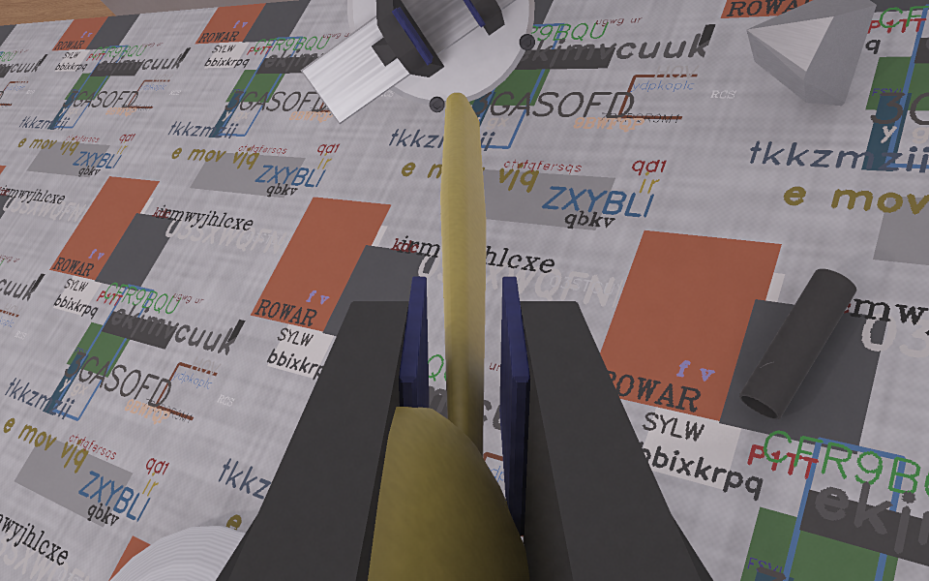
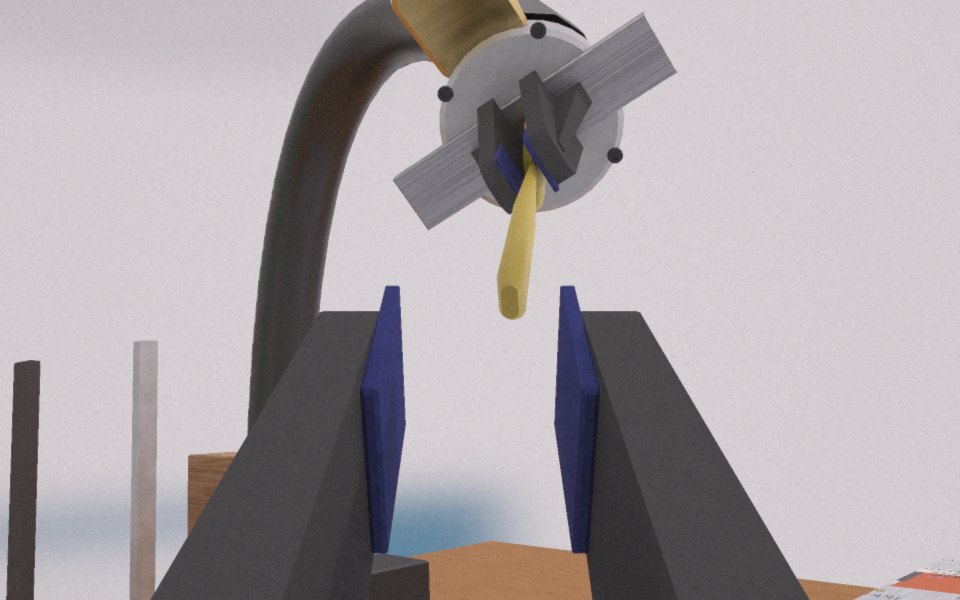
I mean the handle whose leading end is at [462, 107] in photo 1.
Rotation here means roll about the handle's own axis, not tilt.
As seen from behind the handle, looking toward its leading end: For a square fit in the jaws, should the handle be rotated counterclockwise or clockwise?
clockwise
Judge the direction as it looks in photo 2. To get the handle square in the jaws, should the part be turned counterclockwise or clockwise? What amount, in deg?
counterclockwise, 29°
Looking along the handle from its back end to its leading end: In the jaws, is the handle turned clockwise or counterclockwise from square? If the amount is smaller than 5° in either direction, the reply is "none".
counterclockwise
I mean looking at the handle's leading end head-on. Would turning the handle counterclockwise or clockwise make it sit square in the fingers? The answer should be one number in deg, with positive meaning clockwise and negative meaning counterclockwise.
-29
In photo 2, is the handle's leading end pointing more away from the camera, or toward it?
toward
